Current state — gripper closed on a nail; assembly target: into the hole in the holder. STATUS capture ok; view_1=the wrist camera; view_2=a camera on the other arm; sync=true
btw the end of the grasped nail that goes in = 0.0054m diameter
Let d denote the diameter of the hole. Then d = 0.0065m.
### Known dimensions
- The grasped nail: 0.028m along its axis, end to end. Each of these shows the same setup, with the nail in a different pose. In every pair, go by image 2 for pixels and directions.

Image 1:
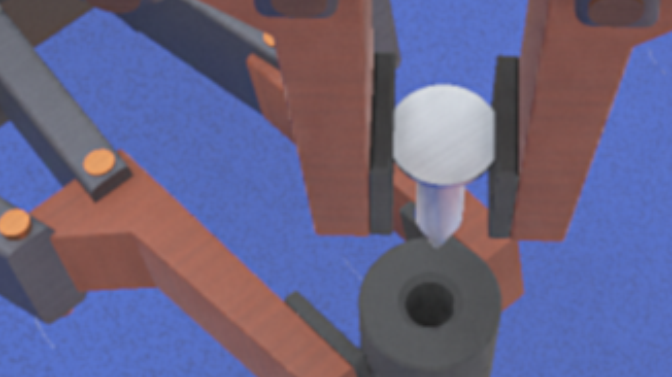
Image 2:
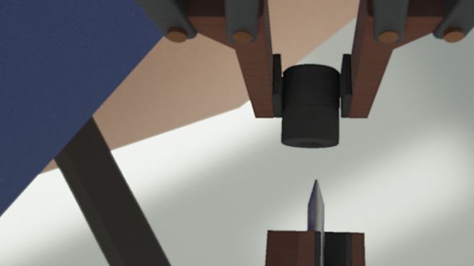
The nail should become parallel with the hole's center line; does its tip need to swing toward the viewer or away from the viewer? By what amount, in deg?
0°
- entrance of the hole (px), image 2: [309, 144]
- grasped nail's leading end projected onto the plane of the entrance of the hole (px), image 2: [317, 143]

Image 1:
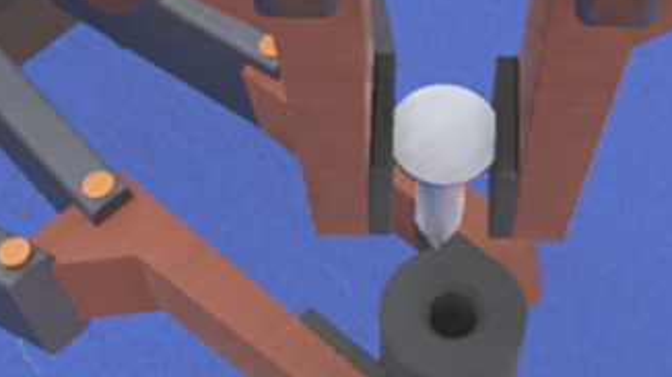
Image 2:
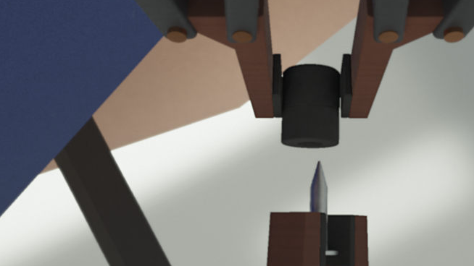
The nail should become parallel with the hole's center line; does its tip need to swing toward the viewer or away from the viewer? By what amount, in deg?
0°
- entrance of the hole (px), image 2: [309, 144]
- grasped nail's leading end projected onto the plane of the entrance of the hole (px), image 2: [319, 141]

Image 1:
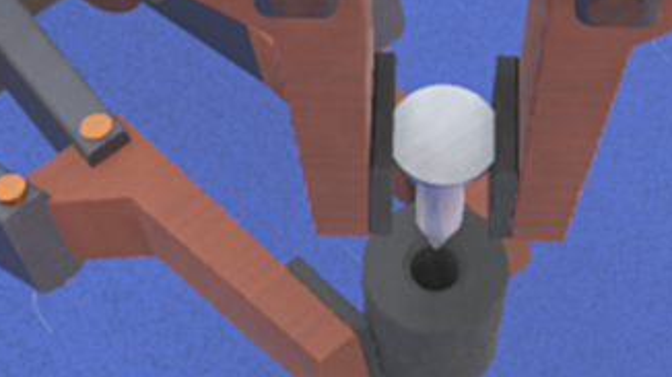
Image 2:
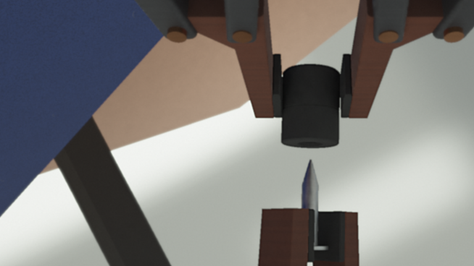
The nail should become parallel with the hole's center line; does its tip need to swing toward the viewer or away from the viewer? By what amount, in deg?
0°
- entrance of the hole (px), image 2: [309, 144]
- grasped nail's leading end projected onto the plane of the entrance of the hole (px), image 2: [310, 143]

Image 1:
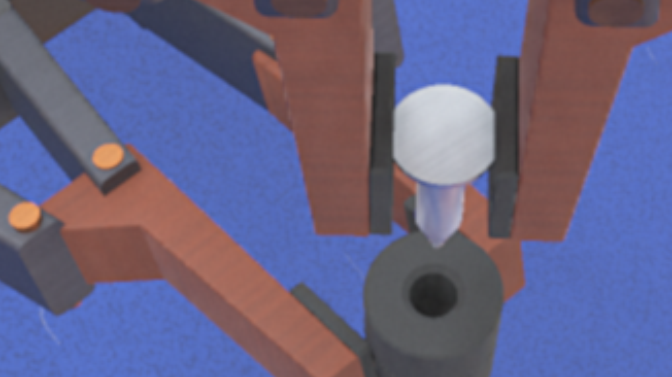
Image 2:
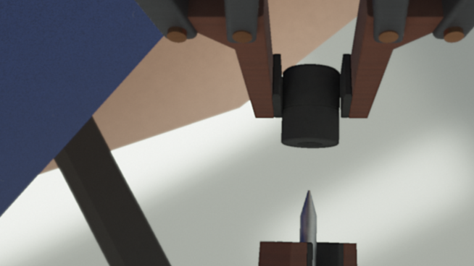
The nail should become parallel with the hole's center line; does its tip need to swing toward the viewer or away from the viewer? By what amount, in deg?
0°
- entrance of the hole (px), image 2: [309, 144]
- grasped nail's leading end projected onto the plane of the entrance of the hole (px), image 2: [309, 144]

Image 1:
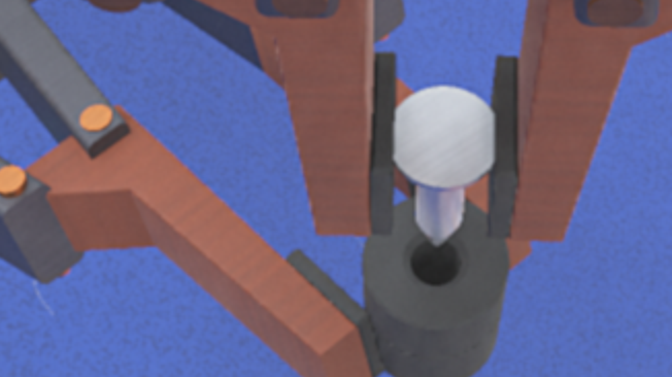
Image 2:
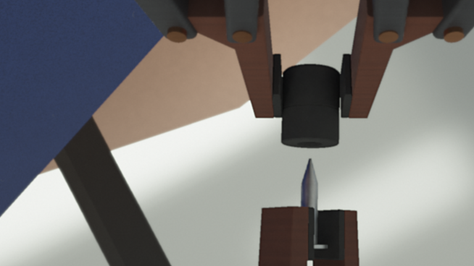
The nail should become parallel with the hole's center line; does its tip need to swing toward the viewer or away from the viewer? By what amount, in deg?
0°
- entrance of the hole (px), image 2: [309, 144]
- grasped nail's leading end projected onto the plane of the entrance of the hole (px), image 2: [310, 144]

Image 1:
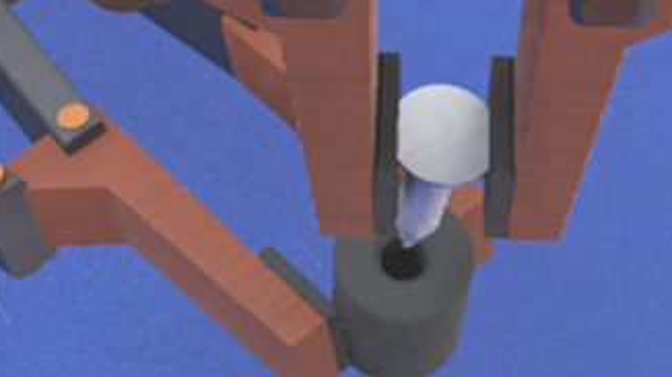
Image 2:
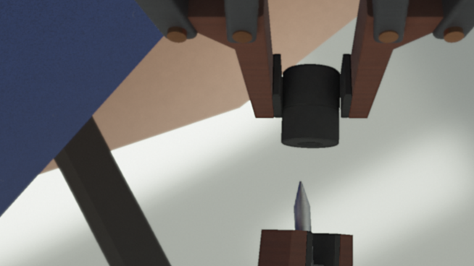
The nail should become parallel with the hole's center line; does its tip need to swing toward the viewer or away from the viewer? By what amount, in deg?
4° away
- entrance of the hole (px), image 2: [309, 144]
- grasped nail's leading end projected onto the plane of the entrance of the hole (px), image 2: [301, 145]
